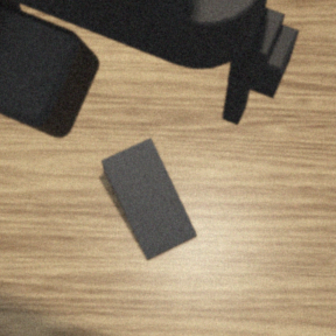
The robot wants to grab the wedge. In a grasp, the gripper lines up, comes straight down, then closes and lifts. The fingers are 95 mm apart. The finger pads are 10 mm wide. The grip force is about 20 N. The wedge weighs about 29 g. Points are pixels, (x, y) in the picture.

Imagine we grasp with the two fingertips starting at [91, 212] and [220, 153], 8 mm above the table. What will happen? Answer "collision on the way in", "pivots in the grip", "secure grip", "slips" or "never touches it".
secure grip
